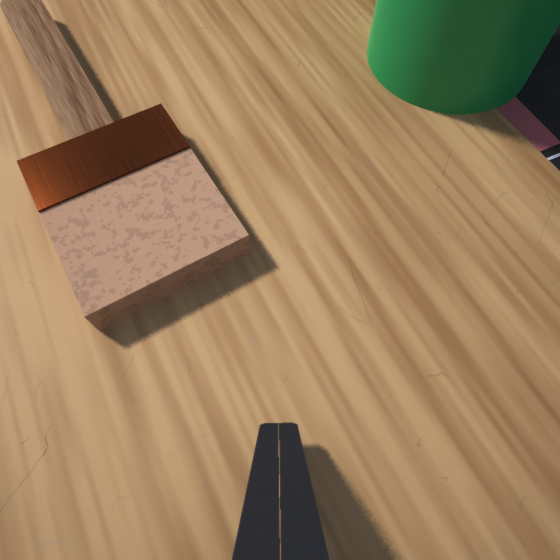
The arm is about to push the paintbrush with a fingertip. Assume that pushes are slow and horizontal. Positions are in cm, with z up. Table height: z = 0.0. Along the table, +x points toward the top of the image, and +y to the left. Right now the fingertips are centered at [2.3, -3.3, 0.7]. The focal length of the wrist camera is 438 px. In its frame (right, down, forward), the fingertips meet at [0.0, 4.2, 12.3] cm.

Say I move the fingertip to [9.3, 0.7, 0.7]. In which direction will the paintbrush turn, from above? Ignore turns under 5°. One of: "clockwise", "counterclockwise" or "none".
none
